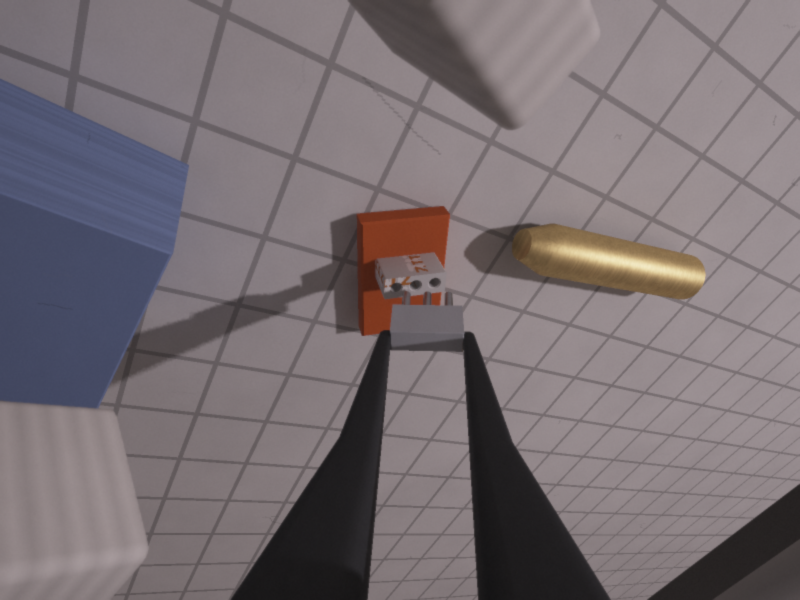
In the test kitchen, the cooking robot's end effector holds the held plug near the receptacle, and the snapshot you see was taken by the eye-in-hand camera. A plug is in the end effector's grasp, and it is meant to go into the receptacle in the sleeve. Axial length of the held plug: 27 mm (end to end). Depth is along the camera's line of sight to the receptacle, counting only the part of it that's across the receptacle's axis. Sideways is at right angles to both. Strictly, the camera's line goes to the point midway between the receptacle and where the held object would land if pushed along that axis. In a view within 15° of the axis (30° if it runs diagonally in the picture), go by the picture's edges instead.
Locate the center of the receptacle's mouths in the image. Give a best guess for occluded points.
[415, 285]
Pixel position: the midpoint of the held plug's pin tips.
[427, 294]
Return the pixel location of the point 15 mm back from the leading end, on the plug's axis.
[427, 320]
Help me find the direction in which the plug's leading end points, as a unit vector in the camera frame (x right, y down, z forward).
[0.05, -0.62, 0.78]
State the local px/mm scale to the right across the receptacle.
2.5
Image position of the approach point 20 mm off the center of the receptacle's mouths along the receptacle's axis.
[430, 316]
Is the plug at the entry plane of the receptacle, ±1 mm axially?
No
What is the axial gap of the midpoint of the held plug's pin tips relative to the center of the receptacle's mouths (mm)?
9.1
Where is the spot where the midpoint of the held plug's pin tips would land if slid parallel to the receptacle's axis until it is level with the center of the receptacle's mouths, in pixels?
[420, 281]
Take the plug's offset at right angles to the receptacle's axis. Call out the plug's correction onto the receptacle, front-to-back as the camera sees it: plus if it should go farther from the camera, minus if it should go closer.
+0.8 mm
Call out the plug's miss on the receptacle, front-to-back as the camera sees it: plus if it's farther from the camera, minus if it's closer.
-0.8 mm
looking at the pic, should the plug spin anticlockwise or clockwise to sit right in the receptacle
clockwise
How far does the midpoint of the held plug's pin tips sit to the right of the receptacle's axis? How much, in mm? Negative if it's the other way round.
2.6
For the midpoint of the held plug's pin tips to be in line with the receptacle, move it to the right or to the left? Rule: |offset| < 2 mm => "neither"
Left
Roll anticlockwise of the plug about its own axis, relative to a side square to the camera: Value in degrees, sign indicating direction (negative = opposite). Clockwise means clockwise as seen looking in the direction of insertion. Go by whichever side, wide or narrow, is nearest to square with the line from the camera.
0
